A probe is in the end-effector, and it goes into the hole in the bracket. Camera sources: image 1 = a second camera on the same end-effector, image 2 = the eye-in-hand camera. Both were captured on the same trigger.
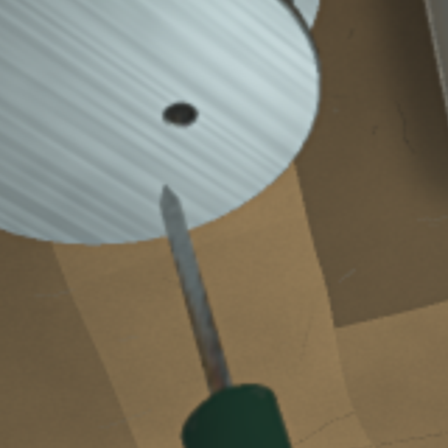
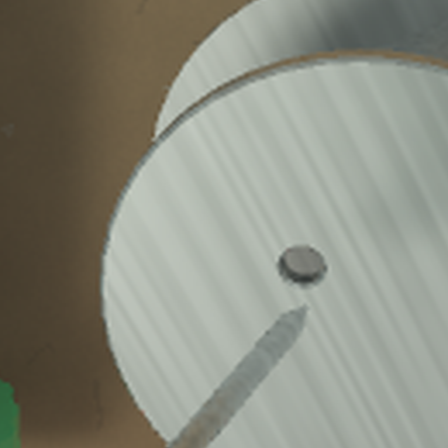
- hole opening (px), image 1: (180, 115)
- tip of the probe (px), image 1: (164, 185)
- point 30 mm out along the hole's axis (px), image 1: (154, 288)
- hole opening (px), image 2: (302, 267)
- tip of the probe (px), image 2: (306, 307)
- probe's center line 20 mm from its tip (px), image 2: (210, 419)
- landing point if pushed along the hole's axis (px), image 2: (318, 249)
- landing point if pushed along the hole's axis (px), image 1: (173, 129)
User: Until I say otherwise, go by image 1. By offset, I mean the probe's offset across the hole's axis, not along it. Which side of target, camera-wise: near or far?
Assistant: Far.
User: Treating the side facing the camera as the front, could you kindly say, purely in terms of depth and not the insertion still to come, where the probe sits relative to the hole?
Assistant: Behind it
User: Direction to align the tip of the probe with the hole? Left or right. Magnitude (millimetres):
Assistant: right, 0.6 mm
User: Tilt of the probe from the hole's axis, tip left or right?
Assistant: left
